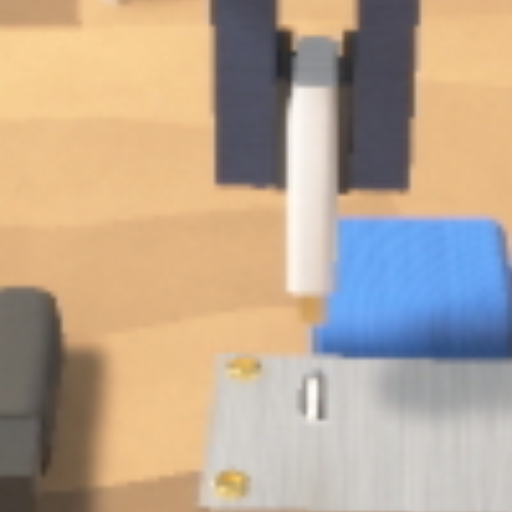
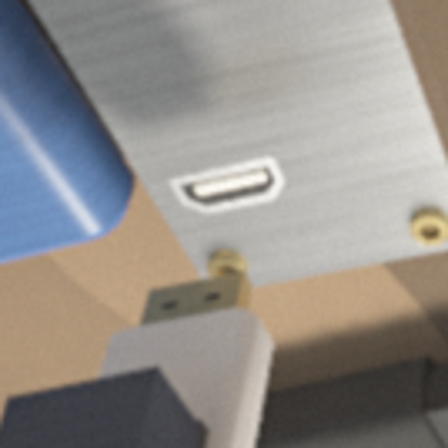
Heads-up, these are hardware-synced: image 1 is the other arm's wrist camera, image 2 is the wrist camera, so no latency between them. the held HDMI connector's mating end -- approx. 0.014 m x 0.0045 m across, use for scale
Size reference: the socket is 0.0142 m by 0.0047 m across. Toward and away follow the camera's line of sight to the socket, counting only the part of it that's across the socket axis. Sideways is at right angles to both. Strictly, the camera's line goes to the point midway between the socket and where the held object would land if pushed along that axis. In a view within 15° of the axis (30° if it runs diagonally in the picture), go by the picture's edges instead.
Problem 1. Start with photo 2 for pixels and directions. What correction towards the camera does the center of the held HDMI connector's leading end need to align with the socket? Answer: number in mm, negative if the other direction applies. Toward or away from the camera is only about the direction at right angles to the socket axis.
0.0
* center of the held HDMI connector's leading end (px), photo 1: (313, 303)
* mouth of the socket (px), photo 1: (312, 395)
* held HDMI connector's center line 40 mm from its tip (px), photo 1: (315, 113)
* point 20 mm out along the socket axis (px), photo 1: (313, 310)
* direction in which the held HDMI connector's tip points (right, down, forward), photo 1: [-0.04, 0.79, 0.61]
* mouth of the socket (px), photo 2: (230, 187)
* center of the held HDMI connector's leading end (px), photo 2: (204, 291)
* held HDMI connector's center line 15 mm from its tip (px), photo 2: (183, 373)
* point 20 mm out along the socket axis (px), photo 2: (206, 282)
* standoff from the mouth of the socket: 21.6 mm
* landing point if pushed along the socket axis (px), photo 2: (230, 187)
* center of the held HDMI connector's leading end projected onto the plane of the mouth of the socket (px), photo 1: (312, 395)
